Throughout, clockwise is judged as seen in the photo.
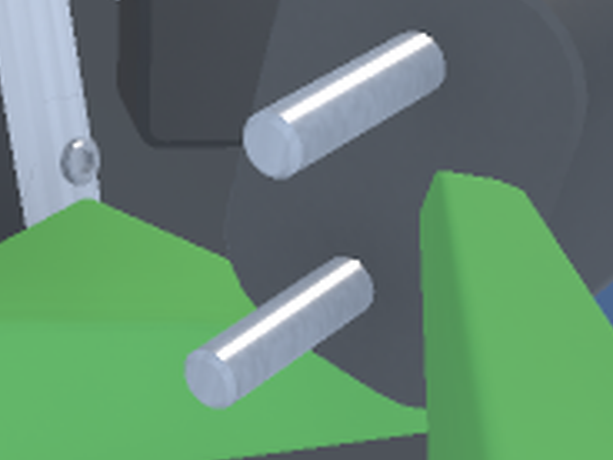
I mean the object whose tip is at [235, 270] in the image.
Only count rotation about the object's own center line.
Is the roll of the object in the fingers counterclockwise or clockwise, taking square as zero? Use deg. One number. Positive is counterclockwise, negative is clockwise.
-24
